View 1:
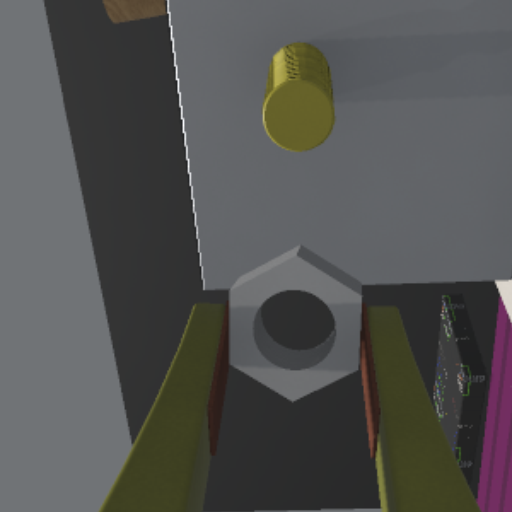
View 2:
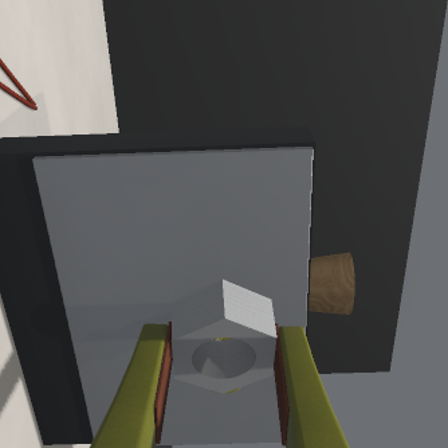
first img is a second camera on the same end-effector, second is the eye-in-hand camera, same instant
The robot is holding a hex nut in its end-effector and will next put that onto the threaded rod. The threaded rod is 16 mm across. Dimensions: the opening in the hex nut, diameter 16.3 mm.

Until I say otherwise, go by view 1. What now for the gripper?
Tilt the hex nut's tail end 4° to the right and 17° further from the camera, pivoting on its leading end. Shift the hex nut 1 mm to the left and 35 mm nearer to the camera. Then slide it straight on.
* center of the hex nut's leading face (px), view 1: (299, 313)
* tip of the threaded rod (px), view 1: (298, 117)
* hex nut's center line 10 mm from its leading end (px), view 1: (295, 325)
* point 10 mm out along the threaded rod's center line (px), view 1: (298, 131)
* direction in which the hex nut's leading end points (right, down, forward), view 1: [0.06, -0.28, 0.96]
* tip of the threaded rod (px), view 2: (223, 376)
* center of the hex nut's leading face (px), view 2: (221, 319)
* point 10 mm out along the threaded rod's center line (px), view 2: (223, 394)
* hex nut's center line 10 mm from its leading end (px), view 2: (223, 348)
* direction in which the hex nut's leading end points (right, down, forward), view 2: [-0.06, -0.77, 0.64]
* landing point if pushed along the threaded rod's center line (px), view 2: (222, 281)
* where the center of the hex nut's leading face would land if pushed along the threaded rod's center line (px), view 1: (299, 263)
